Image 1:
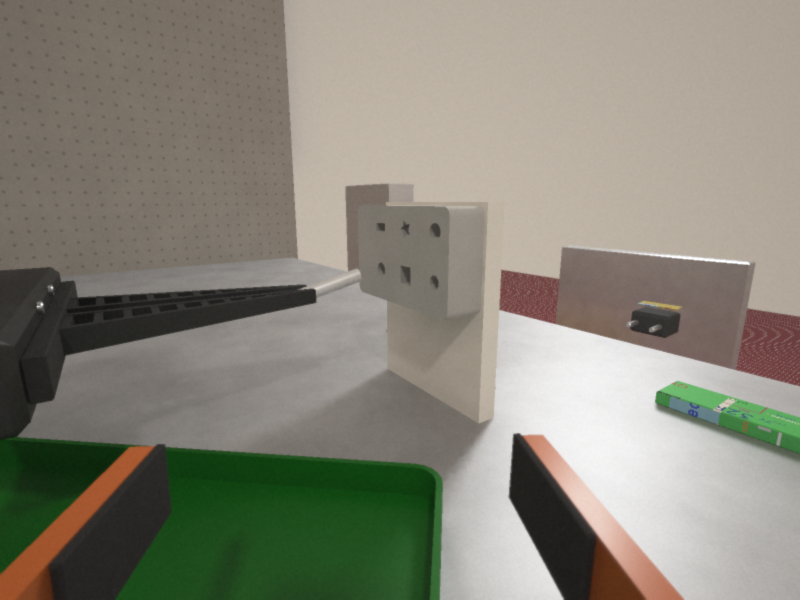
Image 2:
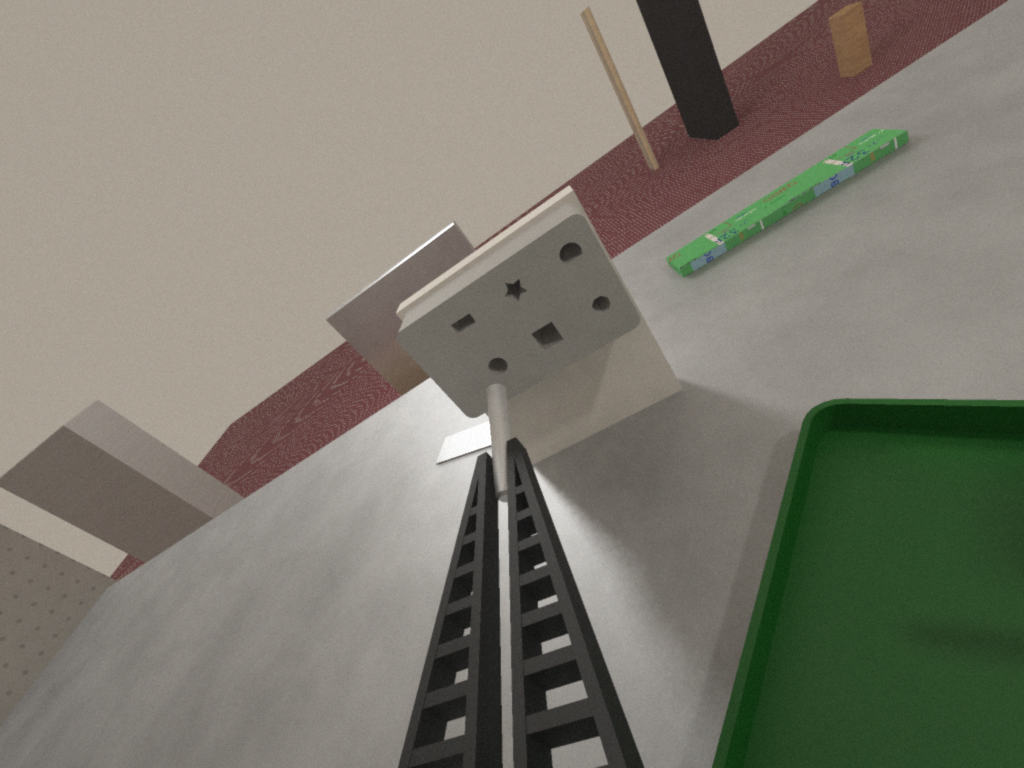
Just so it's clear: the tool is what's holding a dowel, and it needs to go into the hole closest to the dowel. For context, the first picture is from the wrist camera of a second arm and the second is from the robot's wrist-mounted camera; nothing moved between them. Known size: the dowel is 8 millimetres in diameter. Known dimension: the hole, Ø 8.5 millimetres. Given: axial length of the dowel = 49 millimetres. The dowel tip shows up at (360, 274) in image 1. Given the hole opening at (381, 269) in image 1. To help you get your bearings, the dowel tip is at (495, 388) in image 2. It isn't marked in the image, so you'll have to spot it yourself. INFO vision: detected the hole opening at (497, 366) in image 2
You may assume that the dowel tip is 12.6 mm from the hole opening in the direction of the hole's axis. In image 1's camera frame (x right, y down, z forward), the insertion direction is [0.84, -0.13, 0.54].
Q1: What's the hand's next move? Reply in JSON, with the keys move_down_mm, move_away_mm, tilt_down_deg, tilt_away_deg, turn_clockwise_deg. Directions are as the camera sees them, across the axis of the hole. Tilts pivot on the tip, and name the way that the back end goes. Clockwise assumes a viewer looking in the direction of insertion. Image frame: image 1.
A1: {"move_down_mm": -1.5, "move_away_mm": -2.8, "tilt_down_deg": -13, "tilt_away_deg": -7, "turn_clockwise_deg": 0}
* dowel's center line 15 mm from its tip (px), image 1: (336, 283)
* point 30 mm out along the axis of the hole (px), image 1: (334, 274)
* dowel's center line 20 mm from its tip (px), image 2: (500, 427)
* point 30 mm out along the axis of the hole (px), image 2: (498, 407)
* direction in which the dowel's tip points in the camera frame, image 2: [-0.10, -0.74, 0.67]
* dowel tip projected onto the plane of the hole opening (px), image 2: (495, 372)
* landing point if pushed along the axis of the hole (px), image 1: (379, 272)
